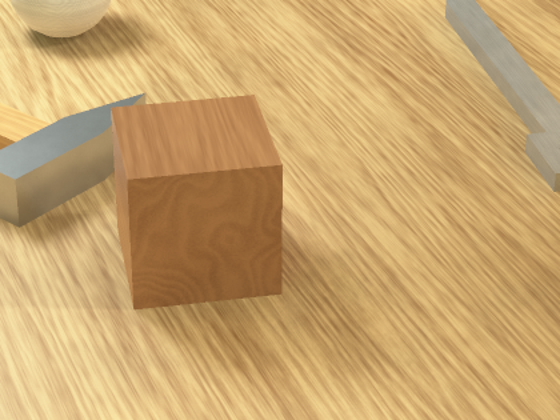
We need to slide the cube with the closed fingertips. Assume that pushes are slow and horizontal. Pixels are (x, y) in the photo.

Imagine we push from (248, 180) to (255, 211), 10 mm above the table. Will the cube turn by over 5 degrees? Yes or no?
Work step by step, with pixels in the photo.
In the photo, it goes mostly down.
The center of mass is at (195, 199). Projected to the push's height, it's at (196, 243).
The push's line passes right of the center of mass.
Pushing down, right of the center of mass, turns it clockwise.
Answer: Yes
